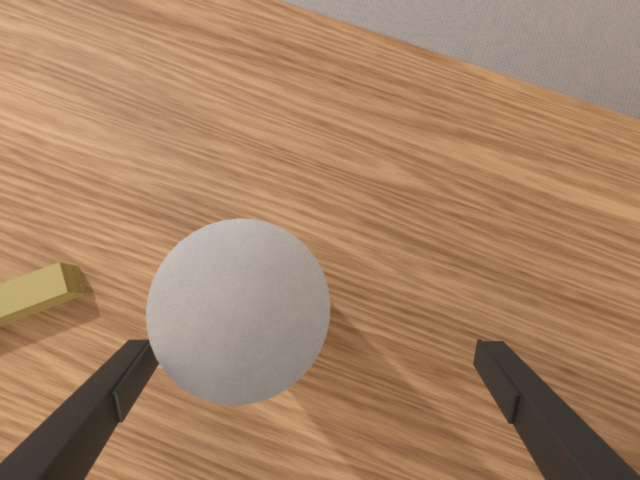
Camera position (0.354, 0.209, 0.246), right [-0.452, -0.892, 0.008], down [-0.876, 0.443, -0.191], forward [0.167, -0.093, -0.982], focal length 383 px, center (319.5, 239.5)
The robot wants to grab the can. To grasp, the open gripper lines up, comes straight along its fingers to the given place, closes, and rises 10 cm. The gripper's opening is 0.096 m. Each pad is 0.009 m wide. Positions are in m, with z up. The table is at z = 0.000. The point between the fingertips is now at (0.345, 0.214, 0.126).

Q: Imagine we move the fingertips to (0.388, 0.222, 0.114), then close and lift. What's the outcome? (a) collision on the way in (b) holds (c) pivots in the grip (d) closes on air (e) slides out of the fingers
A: b
